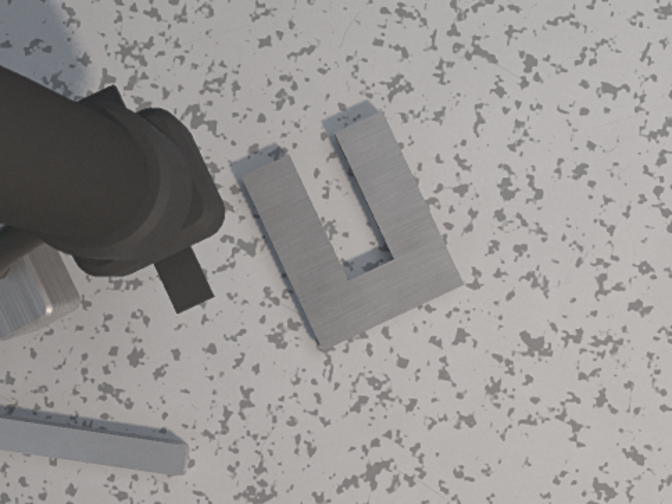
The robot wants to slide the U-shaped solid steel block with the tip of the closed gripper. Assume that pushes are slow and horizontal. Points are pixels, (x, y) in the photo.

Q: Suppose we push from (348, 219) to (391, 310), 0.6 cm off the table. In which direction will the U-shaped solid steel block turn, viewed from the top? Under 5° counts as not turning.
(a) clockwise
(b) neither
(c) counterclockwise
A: b
